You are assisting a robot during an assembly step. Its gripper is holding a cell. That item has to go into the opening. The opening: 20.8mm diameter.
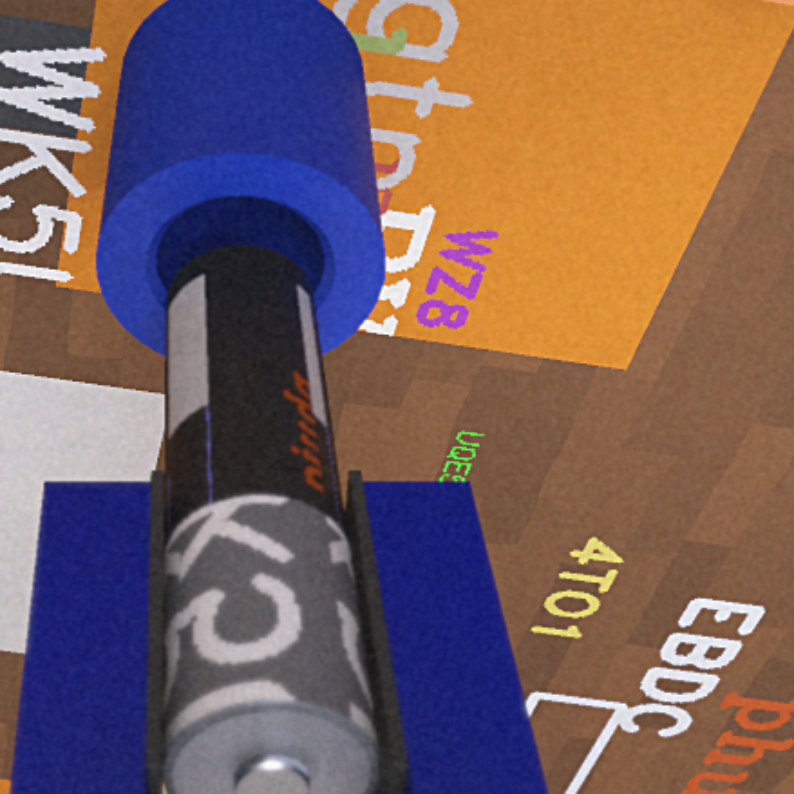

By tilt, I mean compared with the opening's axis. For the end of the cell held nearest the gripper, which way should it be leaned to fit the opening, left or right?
left

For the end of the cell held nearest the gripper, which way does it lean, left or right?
right

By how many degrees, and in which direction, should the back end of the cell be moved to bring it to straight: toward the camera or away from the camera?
5.4°, away from the camera

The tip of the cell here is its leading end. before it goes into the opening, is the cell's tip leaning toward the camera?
no

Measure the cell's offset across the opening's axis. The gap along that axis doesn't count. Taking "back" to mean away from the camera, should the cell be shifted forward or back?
forward

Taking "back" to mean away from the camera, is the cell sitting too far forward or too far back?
too far back

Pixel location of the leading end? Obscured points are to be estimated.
[239, 304]

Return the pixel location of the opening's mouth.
[240, 269]

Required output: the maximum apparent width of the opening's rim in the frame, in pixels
170 px

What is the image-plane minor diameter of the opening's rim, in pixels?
128 px

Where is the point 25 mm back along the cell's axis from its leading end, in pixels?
[249, 444]

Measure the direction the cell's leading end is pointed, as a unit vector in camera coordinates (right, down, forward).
[0.00, -0.51, 0.86]

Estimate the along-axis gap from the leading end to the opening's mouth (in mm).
1.9 mm
